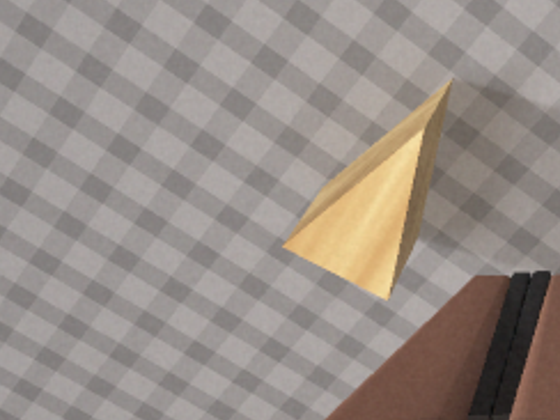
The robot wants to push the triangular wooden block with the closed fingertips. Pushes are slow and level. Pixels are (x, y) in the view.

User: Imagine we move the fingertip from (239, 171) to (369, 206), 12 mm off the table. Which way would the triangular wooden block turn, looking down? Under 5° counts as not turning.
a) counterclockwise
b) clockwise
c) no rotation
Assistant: a
